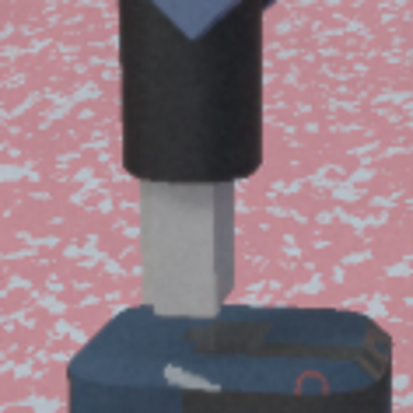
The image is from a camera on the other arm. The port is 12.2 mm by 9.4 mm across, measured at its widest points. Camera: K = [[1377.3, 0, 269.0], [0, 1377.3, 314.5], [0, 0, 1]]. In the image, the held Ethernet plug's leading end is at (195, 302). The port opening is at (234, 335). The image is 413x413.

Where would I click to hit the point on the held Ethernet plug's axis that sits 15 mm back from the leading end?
(193, 169)

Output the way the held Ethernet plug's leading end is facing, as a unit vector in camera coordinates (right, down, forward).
[0.00, 0.95, 0.31]

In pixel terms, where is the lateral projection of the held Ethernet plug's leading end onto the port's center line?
(234, 295)

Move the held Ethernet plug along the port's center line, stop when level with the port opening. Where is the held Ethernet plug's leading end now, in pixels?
(196, 342)

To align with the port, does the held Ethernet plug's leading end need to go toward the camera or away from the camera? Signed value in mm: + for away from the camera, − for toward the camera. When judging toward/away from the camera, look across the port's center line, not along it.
+2.6

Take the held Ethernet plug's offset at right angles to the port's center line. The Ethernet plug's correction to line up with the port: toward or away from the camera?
Away

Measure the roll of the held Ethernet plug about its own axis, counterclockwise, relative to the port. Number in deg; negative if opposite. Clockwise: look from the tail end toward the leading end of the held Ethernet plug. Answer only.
0

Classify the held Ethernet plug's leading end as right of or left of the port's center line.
Left
